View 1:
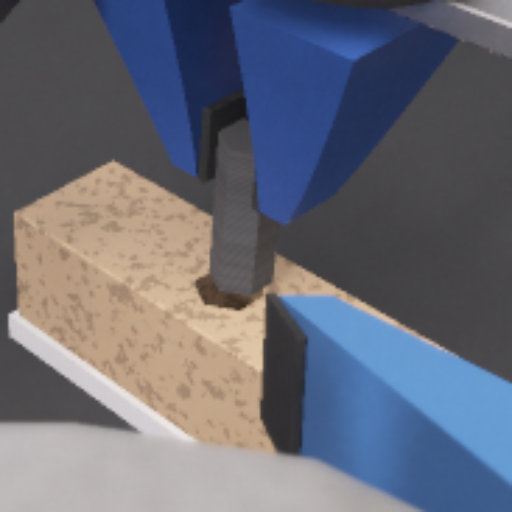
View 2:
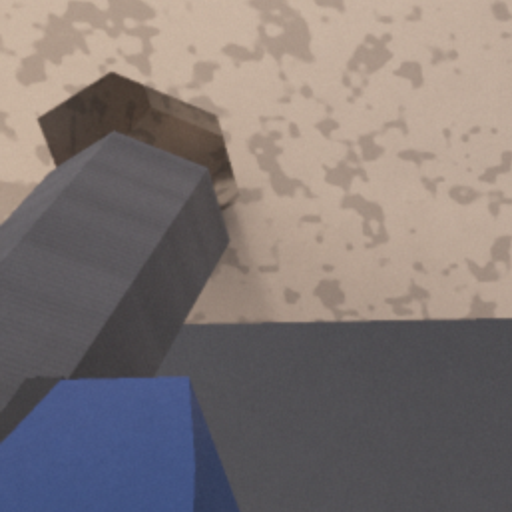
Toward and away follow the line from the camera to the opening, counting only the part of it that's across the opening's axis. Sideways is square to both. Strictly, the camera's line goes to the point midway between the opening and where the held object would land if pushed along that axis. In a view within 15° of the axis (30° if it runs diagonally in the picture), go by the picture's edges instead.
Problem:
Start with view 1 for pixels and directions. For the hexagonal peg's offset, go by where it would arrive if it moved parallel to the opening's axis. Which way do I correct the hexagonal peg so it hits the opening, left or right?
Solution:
left

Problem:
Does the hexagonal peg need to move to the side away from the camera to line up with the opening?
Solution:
No

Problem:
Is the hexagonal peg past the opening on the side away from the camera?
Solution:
Yes

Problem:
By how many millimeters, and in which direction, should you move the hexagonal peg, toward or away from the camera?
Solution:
2.6 mm toward the camera
